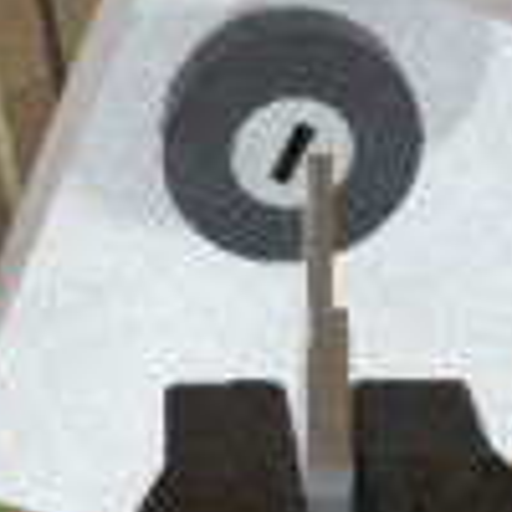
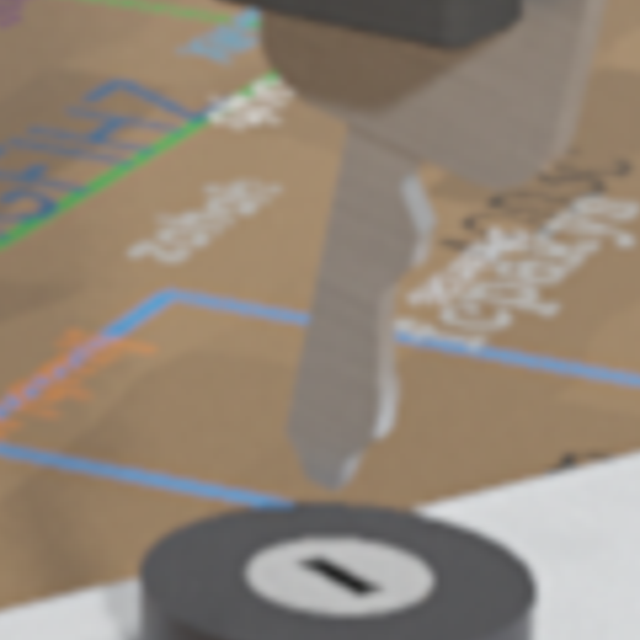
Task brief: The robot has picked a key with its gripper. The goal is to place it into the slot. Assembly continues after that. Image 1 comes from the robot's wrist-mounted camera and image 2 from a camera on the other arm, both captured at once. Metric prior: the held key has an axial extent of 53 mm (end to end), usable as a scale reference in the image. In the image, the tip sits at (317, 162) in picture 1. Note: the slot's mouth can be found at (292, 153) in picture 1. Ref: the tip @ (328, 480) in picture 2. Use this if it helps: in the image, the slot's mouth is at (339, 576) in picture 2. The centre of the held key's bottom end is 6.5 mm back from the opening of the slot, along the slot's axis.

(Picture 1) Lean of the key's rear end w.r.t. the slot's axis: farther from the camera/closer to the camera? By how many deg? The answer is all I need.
farther, 10.4°
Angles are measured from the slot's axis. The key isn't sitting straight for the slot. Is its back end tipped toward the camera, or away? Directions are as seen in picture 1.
Away
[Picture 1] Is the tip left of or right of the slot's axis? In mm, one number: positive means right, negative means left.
+2.4
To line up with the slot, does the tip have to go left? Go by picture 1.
yes
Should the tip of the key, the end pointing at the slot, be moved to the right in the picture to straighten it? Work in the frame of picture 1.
No
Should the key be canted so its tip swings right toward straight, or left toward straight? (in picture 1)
Left
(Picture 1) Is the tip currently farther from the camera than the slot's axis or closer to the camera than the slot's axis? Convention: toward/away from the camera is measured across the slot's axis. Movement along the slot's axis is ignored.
closer
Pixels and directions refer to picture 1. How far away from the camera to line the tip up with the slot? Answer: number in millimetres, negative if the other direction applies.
+1.7
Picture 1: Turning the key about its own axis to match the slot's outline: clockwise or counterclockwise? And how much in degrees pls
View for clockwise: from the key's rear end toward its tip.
clockwise, 22.1°
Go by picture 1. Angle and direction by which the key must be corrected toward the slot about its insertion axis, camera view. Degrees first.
22.1° clockwise
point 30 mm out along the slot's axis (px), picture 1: (330, 304)
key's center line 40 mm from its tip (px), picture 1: (315, 471)
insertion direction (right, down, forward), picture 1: [0.00, -0.54, 0.84]
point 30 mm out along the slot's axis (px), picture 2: (358, 183)
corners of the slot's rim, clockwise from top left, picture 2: (293, 562), (321, 555), (386, 590), (358, 598)
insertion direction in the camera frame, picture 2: [-0.09, 0.91, 0.40]
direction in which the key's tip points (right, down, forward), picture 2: [-0.24, 0.79, 0.56]
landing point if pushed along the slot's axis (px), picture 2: (325, 561)
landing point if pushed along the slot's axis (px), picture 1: (310, 134)
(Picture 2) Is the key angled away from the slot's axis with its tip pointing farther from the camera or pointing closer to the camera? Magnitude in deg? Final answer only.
farther, 12.2°
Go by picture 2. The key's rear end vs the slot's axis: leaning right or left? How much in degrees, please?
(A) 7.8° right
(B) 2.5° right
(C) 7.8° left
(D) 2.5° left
A
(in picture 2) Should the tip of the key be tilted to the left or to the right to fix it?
The tip should be tilted to the right.
